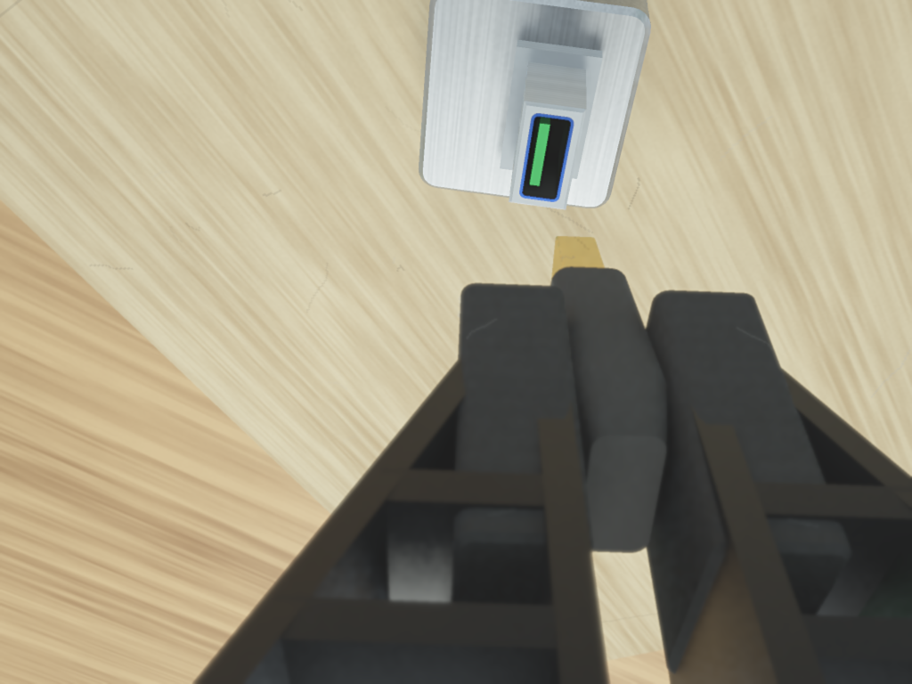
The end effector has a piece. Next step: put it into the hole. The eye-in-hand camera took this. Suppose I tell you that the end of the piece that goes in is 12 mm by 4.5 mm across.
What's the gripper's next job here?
Swing the piece's tail end 6 degrees to the left and 12 degrees further from the camera, pivoting on its tip. Turn it 4 degrees clockwise, as seen from its tail end. Shift the piece 3.6 mm to the left and 1.1 mm nearer to the camera. Then slide it straight in.
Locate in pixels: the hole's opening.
[545, 159]
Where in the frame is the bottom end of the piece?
[570, 284]
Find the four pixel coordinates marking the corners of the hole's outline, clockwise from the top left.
[534, 115], [571, 120], [556, 200], [521, 195]
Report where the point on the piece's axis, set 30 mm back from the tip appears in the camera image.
[606, 434]
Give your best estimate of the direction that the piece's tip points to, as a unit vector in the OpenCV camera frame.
[0.01, -0.49, 0.87]
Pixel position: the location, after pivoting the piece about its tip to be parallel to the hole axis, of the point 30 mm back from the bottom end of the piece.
[567, 486]
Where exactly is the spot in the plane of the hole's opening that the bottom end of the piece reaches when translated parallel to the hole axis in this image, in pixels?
[571, 166]
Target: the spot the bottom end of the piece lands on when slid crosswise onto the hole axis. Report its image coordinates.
[538, 275]
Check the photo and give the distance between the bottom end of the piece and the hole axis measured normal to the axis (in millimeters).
3.8 mm
